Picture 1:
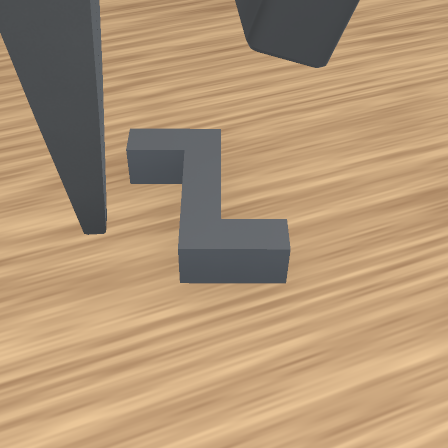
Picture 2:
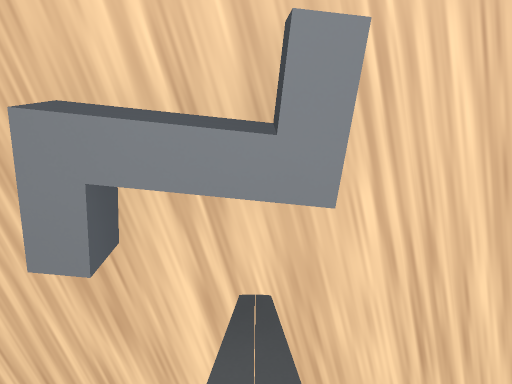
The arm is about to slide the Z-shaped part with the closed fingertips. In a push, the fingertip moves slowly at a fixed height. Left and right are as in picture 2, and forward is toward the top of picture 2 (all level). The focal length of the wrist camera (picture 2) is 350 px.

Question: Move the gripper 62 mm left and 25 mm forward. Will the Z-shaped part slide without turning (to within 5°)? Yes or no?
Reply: No

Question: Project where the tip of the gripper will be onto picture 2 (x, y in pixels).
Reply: [20, 224]

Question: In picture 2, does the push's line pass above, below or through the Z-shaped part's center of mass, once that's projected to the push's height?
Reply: Below it
